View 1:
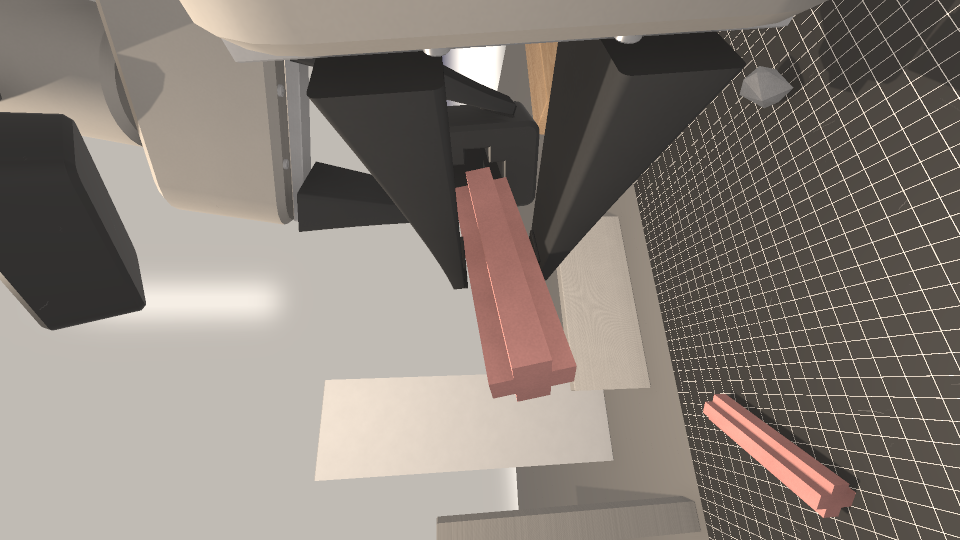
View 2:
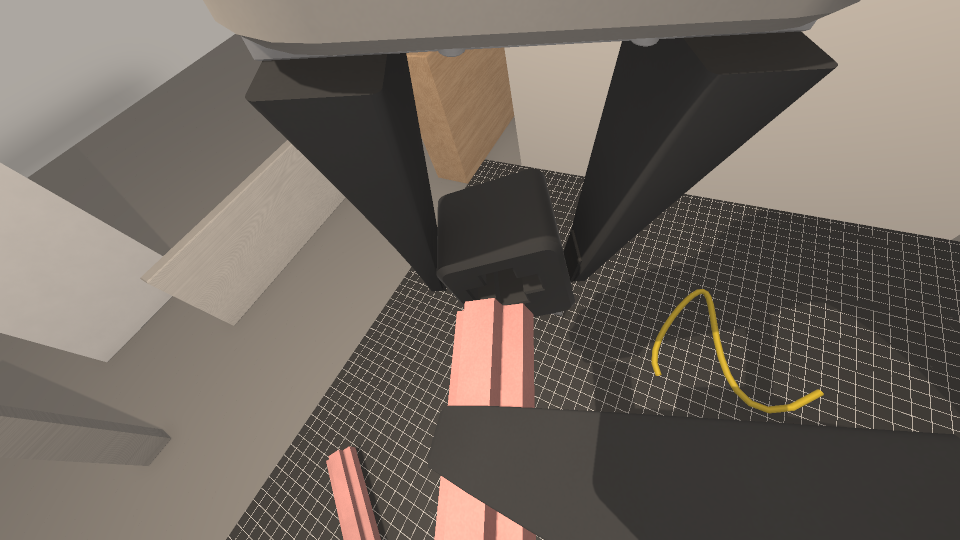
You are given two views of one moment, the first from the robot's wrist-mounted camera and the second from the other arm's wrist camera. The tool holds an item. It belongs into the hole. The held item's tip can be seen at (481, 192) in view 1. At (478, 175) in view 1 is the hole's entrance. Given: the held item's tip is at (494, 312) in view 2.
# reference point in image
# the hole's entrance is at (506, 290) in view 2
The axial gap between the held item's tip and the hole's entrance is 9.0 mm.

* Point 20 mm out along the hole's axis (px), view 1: (481, 191)
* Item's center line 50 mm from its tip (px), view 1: (499, 257)
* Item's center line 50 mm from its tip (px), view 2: (488, 450)
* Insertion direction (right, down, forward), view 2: [-0.06, -0.83, 0.55]
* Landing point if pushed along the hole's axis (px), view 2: (493, 293)
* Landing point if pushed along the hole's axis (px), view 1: (479, 184)
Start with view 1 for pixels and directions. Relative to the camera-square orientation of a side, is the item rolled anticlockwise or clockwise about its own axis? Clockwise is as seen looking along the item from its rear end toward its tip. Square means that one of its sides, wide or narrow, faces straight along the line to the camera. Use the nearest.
Clockwise
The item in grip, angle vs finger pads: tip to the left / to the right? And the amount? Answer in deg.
Left, 3°
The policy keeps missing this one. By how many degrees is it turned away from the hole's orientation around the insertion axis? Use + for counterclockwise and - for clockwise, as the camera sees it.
7°
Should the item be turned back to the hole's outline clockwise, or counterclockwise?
clockwise
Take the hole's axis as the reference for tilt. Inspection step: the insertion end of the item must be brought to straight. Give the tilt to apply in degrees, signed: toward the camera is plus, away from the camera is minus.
-9°
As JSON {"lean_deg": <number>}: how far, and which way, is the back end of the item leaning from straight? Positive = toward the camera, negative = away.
{"lean_deg": -9}
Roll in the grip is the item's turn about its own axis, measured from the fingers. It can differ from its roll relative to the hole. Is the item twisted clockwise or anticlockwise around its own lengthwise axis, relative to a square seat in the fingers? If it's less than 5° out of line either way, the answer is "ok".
Anticlockwise
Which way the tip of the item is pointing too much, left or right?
It points too much to the left.
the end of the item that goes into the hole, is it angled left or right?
left
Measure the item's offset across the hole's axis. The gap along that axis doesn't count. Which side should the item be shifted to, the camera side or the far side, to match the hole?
The camera side, 5.9 mm.
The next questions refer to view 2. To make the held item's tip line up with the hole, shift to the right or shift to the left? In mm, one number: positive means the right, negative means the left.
5.6
